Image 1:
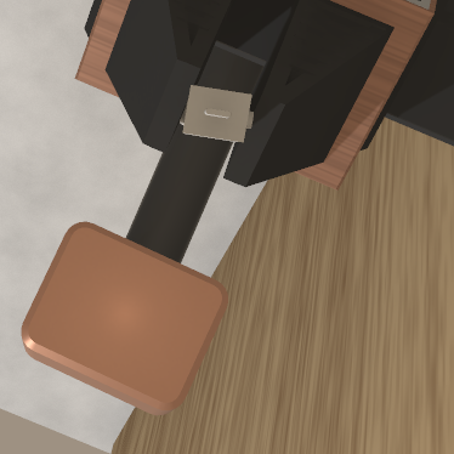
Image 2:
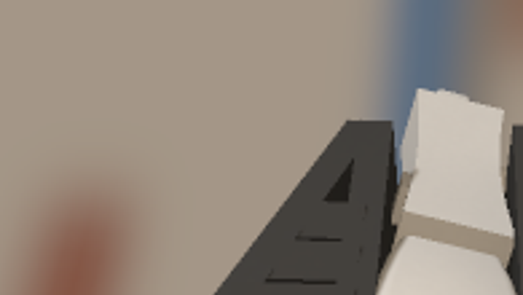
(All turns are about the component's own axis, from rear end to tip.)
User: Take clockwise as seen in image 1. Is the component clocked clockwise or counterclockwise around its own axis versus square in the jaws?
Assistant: counterclockwise
